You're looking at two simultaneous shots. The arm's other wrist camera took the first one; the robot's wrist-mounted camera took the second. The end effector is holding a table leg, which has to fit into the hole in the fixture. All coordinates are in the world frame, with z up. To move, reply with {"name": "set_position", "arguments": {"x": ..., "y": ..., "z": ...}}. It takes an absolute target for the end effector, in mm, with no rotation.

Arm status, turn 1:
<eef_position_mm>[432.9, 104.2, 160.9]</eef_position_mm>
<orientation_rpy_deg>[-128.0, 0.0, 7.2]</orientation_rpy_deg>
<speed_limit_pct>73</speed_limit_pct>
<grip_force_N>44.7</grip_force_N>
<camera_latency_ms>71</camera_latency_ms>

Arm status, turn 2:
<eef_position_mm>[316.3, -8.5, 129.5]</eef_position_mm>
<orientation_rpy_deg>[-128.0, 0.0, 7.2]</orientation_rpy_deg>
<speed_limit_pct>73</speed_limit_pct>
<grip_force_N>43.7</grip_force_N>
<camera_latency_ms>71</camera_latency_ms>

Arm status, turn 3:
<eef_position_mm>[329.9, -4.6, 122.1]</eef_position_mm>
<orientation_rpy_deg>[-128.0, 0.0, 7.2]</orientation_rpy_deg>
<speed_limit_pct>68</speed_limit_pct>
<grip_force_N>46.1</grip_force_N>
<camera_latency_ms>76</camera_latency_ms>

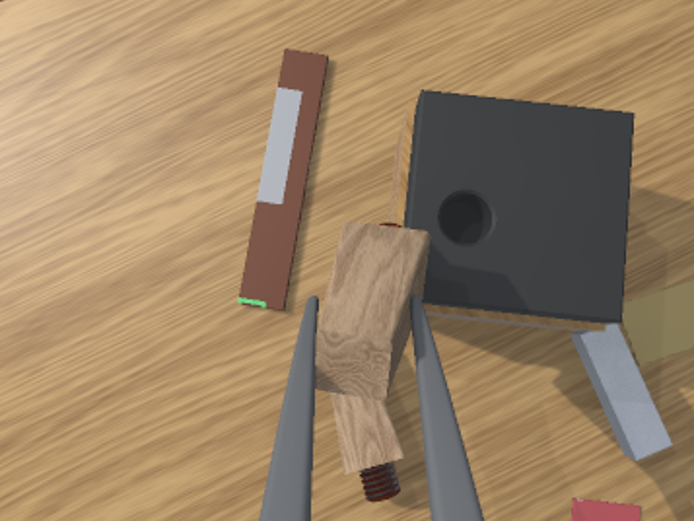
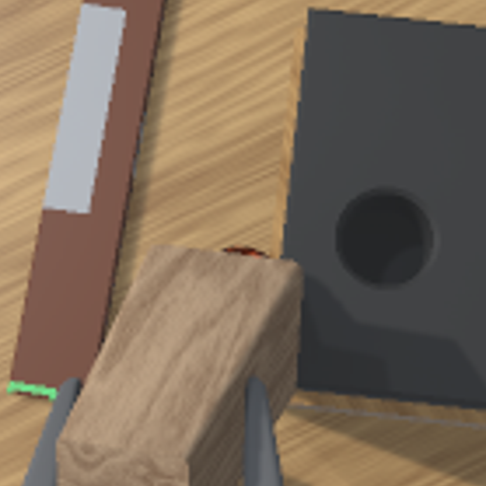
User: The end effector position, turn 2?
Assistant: [316.3, -8.5, 129.5]
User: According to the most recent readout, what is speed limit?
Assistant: 68%
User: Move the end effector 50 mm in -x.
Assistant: {"name": "set_position", "arguments": {"x": 279.9, "y": -4.6, "z": 122.1}}
